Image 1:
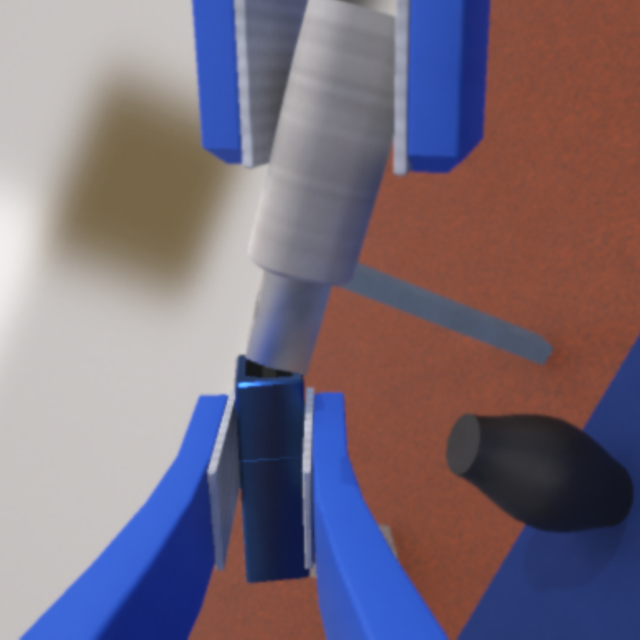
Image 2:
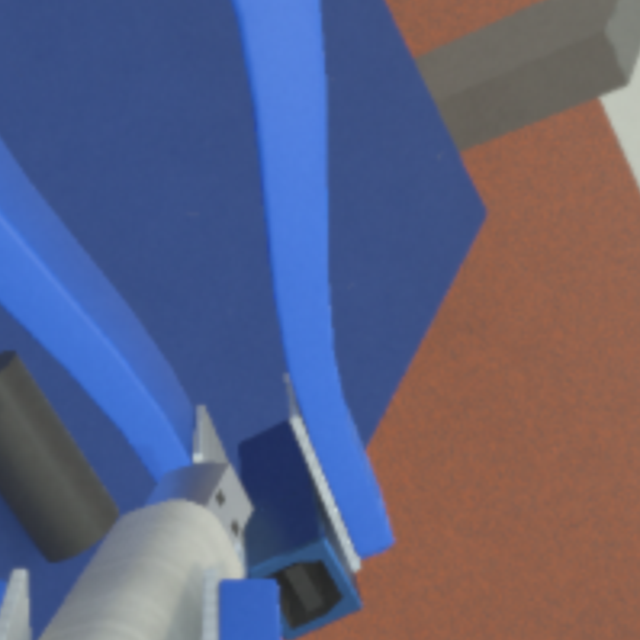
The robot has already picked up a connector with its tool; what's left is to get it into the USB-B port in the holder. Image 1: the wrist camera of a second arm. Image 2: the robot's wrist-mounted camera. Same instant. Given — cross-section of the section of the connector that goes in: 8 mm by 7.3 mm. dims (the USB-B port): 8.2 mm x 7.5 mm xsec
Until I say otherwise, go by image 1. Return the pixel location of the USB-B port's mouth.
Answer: [268, 366]

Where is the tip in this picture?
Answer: [275, 353]

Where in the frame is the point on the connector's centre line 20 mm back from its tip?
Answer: [317, 197]

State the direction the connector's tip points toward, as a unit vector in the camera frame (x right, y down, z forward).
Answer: [-0.26, 0.92, 0.29]

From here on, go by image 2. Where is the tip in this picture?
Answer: [211, 494]

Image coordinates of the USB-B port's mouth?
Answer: [304, 591]

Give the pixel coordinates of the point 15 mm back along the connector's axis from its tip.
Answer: [168, 573]

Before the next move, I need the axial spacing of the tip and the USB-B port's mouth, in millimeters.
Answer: 12.0

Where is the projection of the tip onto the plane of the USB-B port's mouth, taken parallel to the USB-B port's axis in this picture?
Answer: [210, 445]

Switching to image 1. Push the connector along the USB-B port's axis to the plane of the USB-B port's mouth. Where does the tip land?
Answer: [279, 442]

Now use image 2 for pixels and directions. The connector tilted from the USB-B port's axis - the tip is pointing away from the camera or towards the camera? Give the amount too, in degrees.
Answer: 1.6° towards

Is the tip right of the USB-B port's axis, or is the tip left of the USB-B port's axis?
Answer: Left

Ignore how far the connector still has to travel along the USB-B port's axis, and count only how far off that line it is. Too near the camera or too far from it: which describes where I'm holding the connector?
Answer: Too near the camera.

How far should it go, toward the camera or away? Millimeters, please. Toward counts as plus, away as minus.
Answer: -20.2 mm

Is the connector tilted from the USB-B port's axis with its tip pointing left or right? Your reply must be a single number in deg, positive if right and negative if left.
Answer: 16.1

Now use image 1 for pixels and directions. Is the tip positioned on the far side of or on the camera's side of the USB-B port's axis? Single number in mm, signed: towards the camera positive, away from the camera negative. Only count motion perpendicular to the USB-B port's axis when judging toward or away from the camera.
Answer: 22.3

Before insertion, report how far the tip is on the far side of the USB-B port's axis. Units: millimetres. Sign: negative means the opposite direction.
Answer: -22.3

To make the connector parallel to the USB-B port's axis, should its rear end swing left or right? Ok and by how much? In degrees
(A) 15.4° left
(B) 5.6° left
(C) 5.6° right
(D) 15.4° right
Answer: A

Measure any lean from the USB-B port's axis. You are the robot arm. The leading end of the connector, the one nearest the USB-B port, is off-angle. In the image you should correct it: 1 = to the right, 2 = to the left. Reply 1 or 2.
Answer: 1
